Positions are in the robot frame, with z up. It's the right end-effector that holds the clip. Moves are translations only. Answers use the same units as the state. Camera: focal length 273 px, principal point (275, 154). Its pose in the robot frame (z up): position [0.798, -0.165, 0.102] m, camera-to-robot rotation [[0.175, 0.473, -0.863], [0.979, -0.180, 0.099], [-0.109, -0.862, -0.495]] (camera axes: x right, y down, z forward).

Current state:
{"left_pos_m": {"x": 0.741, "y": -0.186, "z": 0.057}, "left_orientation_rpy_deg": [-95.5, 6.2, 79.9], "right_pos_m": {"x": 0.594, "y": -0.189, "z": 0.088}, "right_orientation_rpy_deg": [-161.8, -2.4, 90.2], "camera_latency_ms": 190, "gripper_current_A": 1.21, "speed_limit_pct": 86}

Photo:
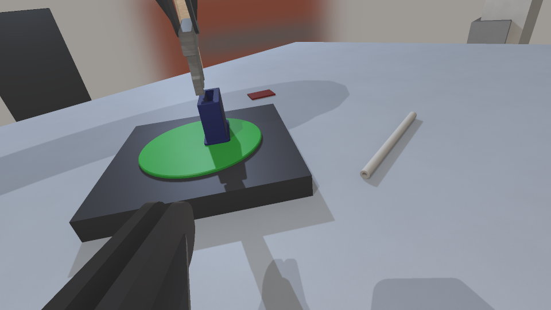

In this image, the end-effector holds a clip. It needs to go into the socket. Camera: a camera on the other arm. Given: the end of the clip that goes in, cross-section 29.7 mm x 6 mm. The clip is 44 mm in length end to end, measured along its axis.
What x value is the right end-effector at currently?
0.594 m
